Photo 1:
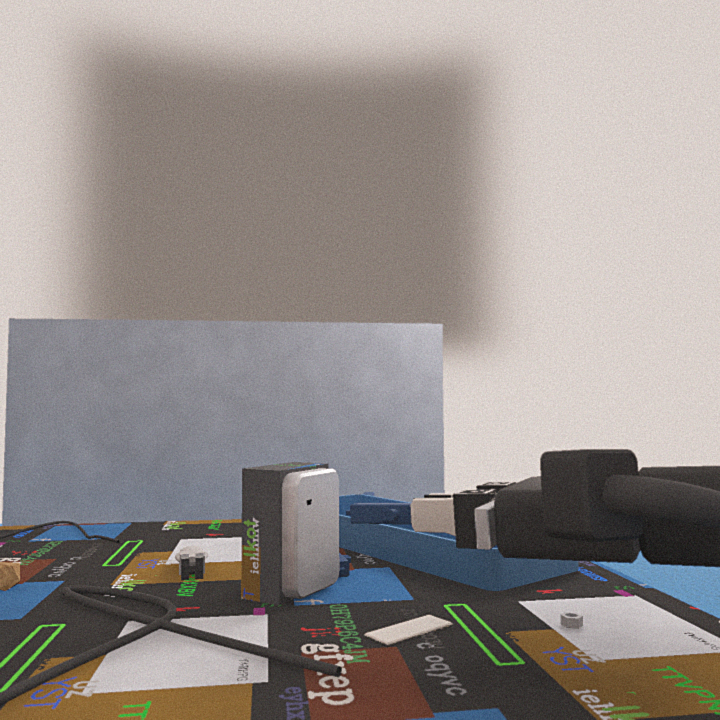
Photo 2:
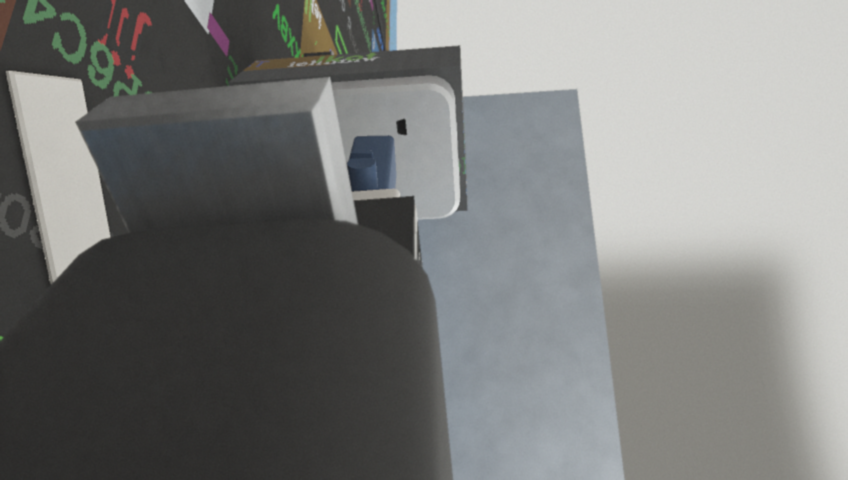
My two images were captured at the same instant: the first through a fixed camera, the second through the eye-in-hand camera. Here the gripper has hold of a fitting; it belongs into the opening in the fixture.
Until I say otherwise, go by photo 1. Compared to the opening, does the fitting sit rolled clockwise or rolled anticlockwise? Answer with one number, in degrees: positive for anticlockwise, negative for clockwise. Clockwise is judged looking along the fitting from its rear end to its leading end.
-4
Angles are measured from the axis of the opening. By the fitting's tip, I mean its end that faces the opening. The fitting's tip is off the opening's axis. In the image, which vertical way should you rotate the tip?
Up
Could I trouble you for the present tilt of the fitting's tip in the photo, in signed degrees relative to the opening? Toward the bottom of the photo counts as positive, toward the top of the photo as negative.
+4°
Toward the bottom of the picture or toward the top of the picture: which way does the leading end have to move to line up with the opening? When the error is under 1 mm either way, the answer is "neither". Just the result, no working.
Up
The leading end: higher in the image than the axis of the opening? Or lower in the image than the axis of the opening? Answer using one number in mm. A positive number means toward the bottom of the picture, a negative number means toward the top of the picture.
4.0
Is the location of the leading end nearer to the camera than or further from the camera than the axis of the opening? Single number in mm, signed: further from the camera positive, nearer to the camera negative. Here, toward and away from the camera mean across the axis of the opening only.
-4.4
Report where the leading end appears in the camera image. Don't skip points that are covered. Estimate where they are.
[347, 512]
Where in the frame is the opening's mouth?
[309, 502]
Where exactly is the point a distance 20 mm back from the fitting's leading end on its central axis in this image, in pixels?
[380, 513]
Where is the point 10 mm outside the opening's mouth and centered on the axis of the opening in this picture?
[323, 503]
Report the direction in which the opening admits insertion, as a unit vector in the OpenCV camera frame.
[-0.87, 0.04, 0.50]
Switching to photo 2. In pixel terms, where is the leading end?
[376, 150]
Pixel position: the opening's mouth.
[401, 127]
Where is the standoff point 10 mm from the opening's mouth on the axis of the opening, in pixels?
[398, 139]
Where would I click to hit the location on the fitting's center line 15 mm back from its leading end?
[372, 176]
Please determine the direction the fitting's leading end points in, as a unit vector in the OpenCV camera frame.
[0.00, -0.57, 0.82]
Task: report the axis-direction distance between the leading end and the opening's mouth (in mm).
29.5
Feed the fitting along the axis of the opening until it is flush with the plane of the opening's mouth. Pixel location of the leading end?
[389, 112]
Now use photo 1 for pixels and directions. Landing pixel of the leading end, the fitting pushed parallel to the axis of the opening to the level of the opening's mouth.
[304, 509]
